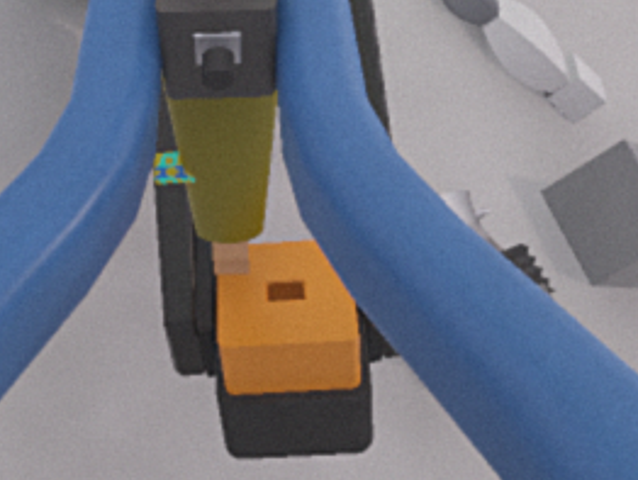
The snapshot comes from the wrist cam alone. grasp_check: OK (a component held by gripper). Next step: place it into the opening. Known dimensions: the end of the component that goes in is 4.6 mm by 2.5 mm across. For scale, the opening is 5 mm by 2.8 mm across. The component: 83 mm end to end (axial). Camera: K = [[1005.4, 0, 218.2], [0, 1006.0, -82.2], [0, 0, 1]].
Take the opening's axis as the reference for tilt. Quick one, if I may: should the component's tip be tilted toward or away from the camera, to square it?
Toward
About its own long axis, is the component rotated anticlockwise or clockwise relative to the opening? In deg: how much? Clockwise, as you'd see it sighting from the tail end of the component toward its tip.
0°
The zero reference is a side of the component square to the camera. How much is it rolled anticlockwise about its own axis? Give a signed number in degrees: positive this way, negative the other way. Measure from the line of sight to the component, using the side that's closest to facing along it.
-2
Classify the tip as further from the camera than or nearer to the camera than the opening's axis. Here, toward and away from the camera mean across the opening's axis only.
Further
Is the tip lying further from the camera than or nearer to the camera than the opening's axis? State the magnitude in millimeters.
Further, 3.5 mm
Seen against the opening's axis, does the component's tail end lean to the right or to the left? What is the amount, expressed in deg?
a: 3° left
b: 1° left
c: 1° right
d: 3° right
d
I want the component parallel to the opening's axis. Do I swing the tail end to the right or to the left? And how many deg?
Left, 3°
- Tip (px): (231, 265)
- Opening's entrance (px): (285, 290)
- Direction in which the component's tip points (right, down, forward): [0.04, 0.74, 0.68]
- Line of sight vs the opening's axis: 36°
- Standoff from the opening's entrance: 1.8 mm
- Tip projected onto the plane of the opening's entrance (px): (233, 274)
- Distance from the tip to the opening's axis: 7.6 mm
